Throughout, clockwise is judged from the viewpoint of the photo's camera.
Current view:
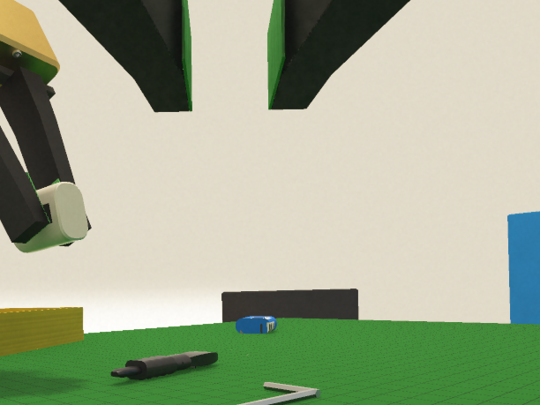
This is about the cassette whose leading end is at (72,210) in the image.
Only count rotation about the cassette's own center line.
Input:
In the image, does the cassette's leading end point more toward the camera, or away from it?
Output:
Toward
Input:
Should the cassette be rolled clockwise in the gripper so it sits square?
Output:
Yes
